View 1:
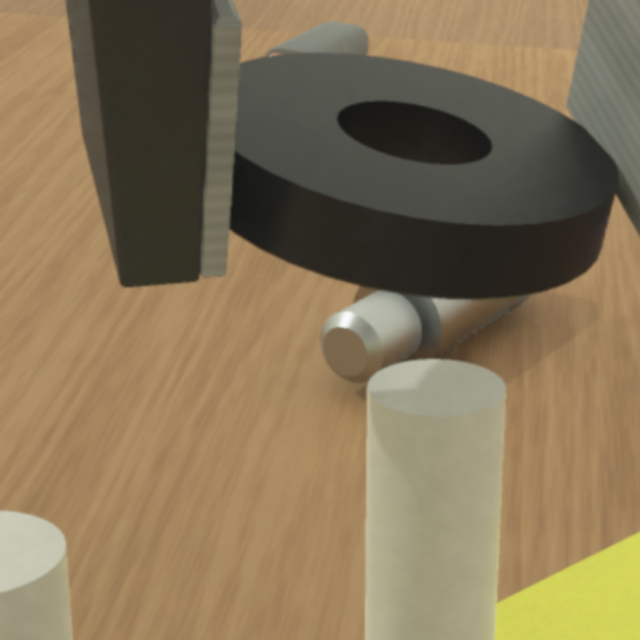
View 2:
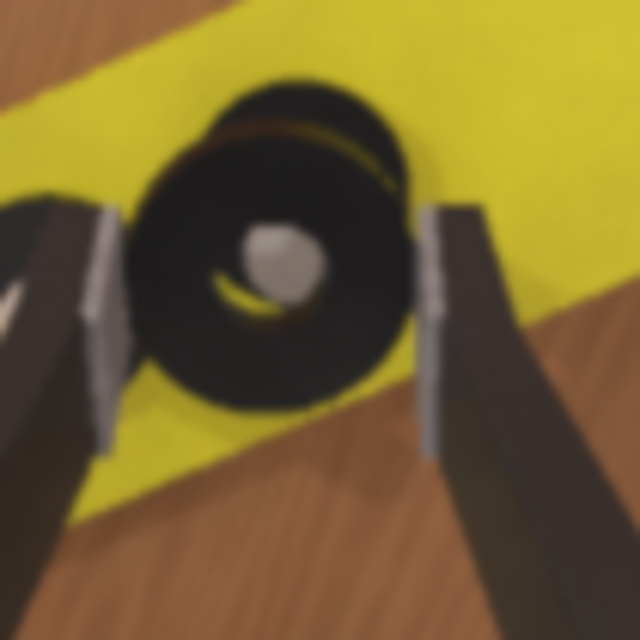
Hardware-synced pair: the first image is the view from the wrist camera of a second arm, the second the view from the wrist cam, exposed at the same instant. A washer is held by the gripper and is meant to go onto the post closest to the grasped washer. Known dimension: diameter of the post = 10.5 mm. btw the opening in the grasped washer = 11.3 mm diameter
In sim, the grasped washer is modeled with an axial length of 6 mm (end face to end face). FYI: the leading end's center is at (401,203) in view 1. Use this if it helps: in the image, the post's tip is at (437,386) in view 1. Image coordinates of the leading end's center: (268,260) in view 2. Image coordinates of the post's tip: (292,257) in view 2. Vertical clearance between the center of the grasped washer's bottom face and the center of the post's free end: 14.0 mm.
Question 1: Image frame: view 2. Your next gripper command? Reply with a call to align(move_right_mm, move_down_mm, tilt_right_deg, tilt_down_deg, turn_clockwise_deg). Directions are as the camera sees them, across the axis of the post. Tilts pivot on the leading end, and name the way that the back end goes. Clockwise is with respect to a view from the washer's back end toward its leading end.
align(2.2, 2.6, -7, -8, 0)
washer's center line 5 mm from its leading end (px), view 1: (413,141)
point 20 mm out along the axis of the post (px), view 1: (443,133)
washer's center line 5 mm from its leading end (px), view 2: (272,276)
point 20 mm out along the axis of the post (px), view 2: (287,298)
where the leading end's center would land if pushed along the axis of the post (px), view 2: (272,234)
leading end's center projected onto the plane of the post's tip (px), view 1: (399,376)
